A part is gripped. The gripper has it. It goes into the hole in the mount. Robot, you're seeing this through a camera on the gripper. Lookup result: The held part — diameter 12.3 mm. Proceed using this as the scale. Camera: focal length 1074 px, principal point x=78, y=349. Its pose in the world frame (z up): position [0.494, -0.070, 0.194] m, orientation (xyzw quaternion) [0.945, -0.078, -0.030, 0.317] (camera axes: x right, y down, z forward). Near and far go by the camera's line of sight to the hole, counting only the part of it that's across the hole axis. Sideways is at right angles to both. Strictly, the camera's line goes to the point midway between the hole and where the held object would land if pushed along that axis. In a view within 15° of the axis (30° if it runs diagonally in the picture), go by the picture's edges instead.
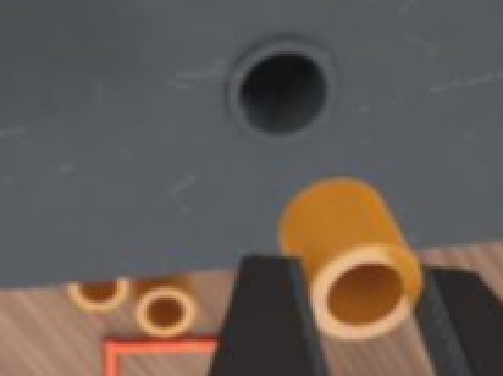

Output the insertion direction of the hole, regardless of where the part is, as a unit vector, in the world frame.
[0.00, 0.00, -1.00]

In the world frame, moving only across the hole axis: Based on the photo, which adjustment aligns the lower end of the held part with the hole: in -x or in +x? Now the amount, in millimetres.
-x, 1 mm

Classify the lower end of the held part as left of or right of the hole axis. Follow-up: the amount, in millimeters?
0 mm

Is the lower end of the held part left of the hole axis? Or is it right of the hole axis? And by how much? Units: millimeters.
0 mm

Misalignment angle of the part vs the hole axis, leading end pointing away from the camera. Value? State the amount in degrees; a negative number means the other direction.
-2

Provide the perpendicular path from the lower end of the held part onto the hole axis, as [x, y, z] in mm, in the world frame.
[-0.5, 0.7, 0.0]

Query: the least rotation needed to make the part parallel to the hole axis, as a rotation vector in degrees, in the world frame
[-1, -4, 0]

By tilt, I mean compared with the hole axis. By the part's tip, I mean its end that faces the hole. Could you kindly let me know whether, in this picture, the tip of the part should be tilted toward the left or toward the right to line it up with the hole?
The tip should be tilted toward the right.

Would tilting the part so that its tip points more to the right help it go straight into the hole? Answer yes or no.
yes

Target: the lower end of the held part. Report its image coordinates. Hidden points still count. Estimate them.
x=332, y=225

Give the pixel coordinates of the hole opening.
x=283, y=94

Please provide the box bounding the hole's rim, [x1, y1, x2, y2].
[238, 51, 327, 135]

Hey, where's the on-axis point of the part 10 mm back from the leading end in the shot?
x=354, y=273

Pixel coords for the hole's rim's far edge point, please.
x=296, y=131

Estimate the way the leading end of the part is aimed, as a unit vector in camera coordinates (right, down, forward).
[-0.06, -0.61, 0.79]

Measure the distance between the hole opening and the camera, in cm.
15.9 cm

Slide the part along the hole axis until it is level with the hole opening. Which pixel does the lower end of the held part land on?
x=287, y=98
